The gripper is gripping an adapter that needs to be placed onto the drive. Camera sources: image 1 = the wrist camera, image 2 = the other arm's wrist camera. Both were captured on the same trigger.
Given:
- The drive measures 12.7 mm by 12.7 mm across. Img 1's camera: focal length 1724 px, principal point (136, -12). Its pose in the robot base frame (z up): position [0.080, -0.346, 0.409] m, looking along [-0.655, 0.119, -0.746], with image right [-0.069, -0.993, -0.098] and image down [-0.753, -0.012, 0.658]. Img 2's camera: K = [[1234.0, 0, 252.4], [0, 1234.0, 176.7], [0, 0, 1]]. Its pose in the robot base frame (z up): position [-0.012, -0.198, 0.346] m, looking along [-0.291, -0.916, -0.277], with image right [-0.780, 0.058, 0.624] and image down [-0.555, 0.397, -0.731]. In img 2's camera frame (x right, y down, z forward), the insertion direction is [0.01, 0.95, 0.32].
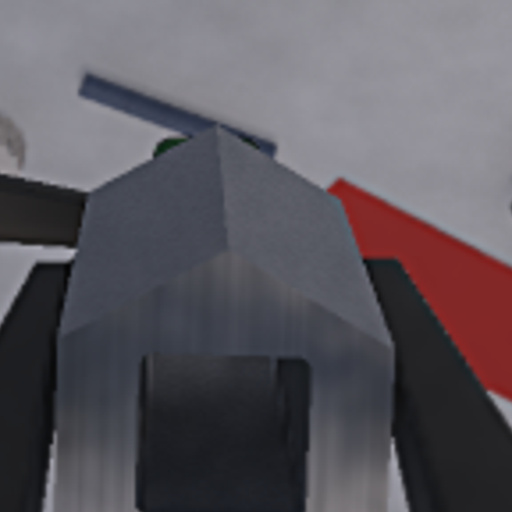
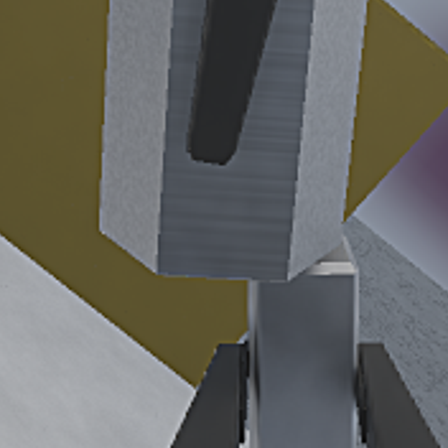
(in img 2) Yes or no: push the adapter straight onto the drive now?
No. Swing the adapter's rear end 5.3 degrees to the left, pivoting on its leading end. Shift the adapter 9.9 mm to the right and 1.0 mm away from the viewer. Then push it straight on.
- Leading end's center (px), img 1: (212, 265)
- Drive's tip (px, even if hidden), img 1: (215, 359)
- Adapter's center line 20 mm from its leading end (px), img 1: (216, 329)
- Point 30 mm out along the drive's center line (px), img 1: (219, 447)
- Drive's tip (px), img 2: (301, 246)
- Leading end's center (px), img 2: (220, 239)
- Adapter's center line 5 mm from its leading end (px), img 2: (223, 200)
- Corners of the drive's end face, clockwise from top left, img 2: (254, 232), (338, 229), (351, 261), (261, 265)
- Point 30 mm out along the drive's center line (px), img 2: (301, 4)
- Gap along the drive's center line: 1.5 mm
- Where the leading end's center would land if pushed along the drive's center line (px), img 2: (220, 250)
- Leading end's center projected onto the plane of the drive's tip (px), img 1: (212, 262)
